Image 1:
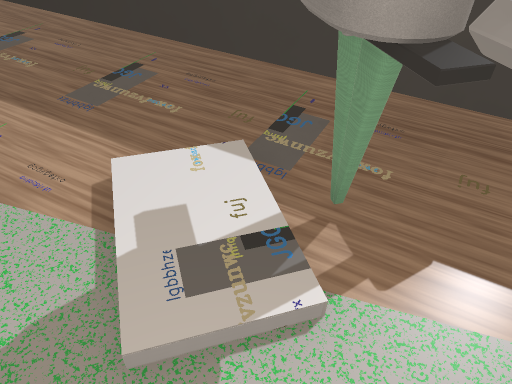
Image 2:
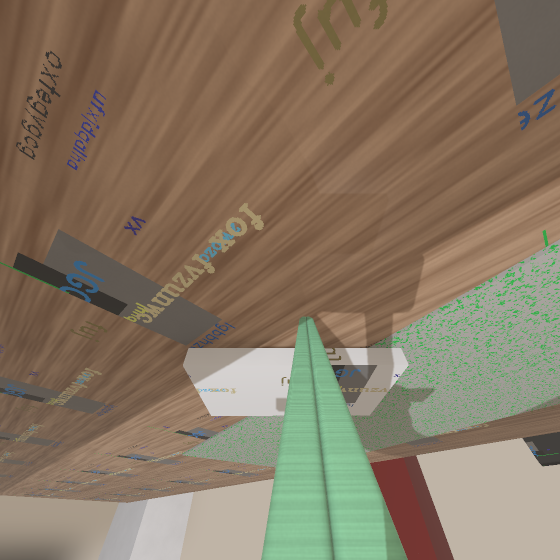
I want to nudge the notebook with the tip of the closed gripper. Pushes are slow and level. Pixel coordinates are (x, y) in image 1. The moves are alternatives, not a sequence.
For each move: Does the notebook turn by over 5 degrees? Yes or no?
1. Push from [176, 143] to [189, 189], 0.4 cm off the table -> No
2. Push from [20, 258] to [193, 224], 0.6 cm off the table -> No
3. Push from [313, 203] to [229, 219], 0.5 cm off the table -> No
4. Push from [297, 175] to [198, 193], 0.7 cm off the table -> Yes
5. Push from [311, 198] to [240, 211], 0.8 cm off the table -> No
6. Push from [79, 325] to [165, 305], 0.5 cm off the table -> Yes
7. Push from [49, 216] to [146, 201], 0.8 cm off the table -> Yes
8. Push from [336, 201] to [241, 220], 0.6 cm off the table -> No
